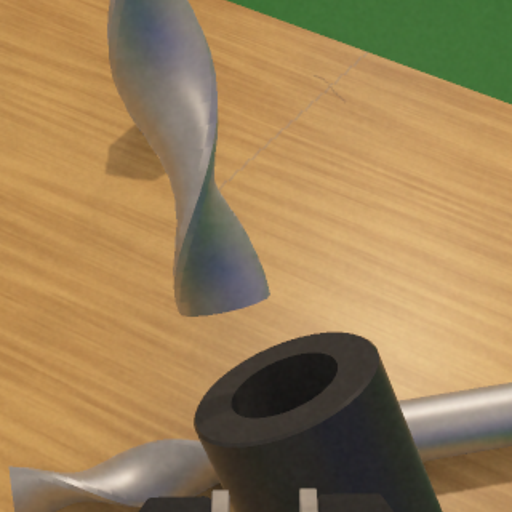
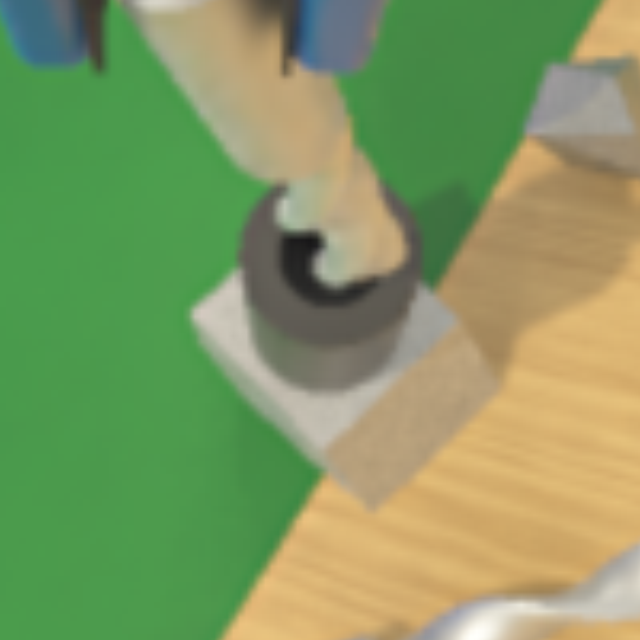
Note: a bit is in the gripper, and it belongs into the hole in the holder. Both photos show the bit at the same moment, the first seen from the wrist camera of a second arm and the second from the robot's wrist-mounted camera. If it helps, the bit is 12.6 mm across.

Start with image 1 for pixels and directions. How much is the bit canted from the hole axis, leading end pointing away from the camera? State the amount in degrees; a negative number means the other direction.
+3

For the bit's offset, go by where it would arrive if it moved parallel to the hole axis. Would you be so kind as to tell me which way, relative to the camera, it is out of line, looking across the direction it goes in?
Away from the camera

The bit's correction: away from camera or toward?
Toward the camera.

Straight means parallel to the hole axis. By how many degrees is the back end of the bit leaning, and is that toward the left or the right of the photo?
9°, toward the right.
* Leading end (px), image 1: (224, 303)
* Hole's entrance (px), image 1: (284, 384)
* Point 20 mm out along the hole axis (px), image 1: (227, 255)
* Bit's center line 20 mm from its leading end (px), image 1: (188, 165)
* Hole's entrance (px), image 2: (331, 255)
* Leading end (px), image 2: (361, 257)
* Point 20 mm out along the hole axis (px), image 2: (334, 224)
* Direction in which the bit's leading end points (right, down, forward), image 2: [0.18, 0.31, 0.93]
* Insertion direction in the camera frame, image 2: [0.02, 0.31, 0.95]
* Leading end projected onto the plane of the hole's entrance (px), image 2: (358, 275)
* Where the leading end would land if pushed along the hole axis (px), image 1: (259, 381)
